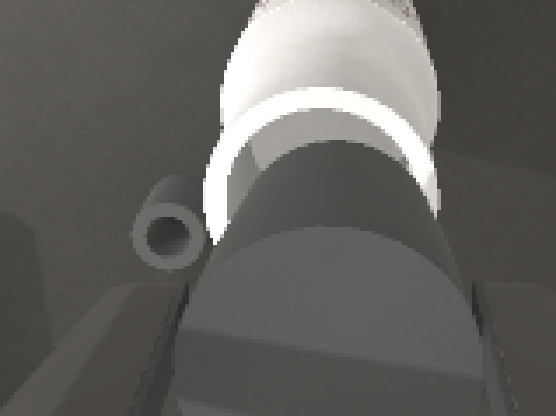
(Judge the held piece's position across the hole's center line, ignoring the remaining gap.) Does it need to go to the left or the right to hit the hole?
left
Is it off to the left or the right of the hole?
right
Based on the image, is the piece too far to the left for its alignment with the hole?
No
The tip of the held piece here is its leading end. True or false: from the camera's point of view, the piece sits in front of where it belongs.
True
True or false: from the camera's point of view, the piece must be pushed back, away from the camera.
True
